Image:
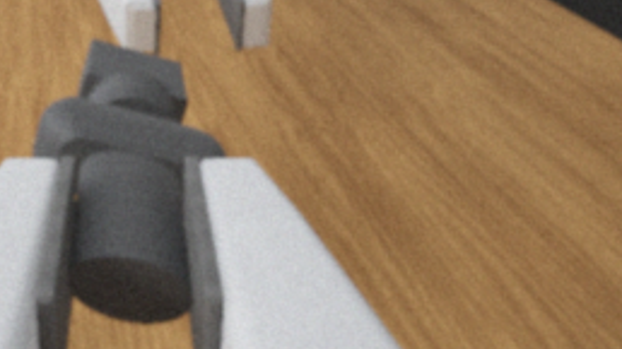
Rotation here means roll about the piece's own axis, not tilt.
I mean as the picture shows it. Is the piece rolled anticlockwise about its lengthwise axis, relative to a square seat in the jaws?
No
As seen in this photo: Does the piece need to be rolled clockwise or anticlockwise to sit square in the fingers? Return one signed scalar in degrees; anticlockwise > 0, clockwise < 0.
+16
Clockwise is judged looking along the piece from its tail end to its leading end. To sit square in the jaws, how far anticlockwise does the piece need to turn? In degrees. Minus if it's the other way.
+16
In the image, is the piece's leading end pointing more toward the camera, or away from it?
Away
